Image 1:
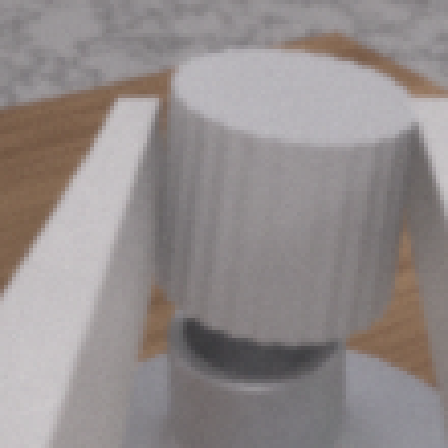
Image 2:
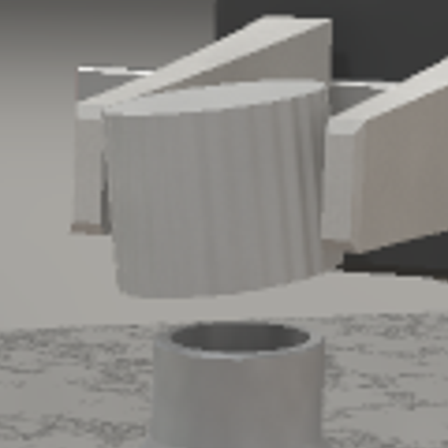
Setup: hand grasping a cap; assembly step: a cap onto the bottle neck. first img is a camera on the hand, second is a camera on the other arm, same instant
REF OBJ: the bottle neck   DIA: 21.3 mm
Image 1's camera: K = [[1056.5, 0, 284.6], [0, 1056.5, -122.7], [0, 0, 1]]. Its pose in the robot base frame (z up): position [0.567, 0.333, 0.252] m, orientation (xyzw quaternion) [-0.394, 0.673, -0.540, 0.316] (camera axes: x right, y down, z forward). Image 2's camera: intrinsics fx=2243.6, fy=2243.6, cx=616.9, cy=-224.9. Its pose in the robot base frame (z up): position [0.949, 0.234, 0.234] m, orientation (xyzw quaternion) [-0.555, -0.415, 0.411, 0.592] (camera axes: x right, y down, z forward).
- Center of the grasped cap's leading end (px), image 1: [272, 271]
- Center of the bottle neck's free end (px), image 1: [257, 325]
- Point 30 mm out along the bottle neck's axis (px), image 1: [255, 90]
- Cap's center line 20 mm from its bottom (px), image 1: [293, 110]
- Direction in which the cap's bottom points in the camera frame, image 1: [-0.12, 0.98, 0.17]
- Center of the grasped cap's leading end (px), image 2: [231, 272]
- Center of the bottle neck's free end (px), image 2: [240, 337]
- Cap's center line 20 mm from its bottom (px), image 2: [216, 114]
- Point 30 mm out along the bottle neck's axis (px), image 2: [250, 96]
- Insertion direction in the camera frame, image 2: [-0.04, 1.00, -0.04]
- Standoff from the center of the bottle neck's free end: 7.8 mm
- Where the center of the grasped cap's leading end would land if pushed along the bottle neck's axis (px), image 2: [228, 334]
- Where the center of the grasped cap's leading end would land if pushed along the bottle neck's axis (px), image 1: [272, 330]
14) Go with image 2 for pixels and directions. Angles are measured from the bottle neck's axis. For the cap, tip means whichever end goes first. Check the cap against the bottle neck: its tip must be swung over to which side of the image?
Left
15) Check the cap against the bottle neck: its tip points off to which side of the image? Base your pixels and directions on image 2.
Right
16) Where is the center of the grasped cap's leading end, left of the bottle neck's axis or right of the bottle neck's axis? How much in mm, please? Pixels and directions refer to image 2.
Left, 1.5 mm
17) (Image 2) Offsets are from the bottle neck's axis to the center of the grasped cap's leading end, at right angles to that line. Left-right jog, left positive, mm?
-1.5 mm
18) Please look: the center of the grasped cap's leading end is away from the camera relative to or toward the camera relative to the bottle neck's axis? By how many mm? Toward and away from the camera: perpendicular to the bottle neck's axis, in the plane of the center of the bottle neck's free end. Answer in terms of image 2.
Away, 1.5 mm
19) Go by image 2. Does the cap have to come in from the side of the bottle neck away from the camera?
Yes
